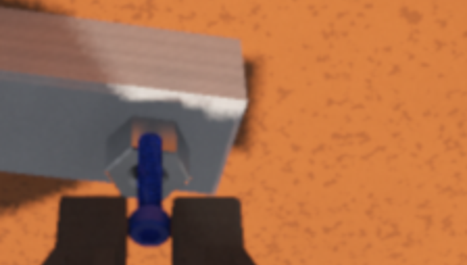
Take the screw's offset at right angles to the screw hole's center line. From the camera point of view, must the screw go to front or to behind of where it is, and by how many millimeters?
To behind, 9.5 mm
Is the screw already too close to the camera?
Yes
